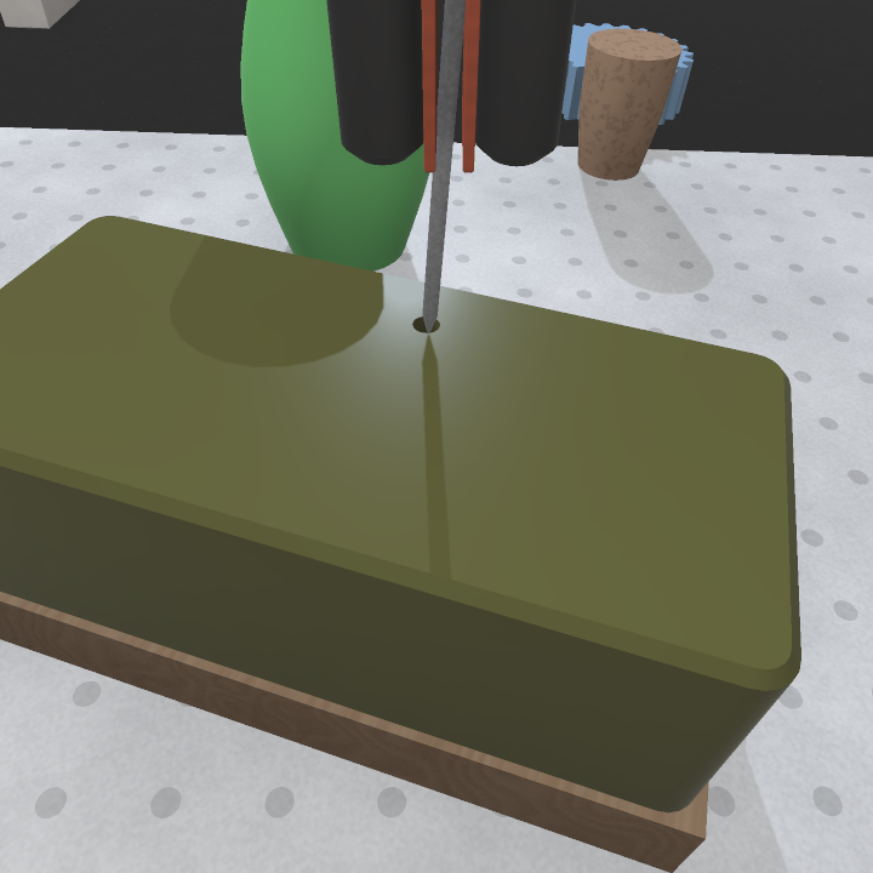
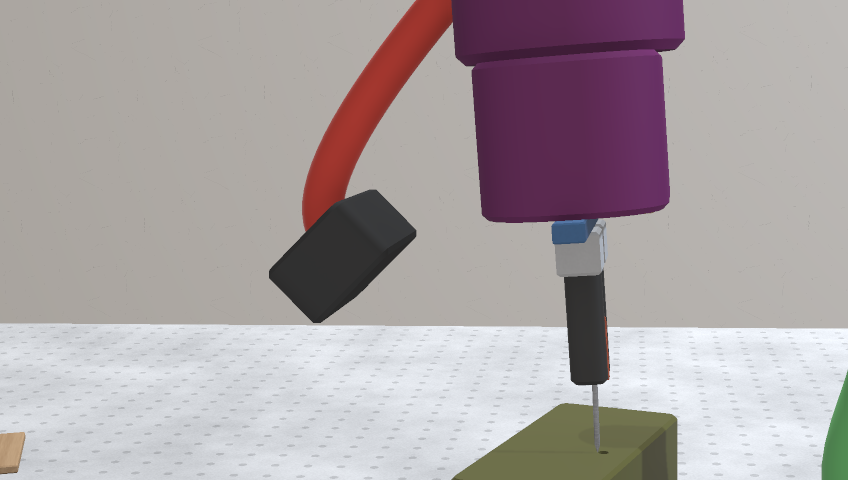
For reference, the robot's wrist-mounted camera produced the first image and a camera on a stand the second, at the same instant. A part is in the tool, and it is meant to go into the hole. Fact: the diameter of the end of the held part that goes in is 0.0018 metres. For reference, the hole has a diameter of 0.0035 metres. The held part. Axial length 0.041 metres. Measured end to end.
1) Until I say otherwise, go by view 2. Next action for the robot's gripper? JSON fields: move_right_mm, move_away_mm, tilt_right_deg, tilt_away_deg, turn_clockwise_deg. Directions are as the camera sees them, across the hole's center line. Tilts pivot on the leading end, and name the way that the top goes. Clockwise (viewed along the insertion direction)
{"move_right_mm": 1.9, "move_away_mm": 0.2, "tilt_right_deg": 2, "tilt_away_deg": 2, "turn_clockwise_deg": 0}
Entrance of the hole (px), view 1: (426, 324)
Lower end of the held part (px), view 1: (428, 332)
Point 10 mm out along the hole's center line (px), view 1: (429, 254)
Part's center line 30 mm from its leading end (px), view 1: (448, 82)
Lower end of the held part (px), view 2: (597, 452)
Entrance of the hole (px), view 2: (603, 452)
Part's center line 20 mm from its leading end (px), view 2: (595, 393)
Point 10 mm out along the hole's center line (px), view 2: (603, 423)
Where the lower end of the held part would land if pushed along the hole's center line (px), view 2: (597, 452)
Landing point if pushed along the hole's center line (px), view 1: (428, 334)
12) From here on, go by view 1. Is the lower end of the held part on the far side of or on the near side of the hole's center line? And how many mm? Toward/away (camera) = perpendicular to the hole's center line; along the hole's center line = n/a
Near side, 1.9 mm
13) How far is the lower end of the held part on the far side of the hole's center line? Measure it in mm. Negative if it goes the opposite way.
-1.9
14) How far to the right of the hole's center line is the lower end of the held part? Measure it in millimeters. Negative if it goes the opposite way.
0.3
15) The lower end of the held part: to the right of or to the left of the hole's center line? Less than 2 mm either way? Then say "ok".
ok
